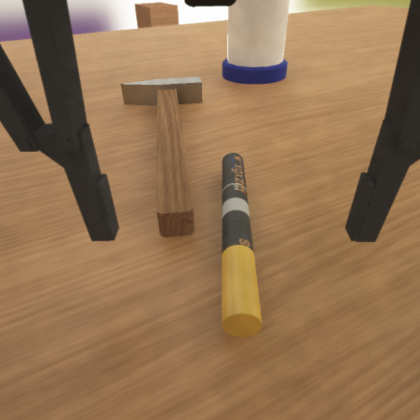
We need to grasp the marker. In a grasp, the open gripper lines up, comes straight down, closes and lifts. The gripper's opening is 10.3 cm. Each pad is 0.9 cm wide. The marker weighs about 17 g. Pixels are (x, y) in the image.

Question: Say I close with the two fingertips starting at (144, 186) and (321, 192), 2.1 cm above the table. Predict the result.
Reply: The fingers miss it, and close on air.
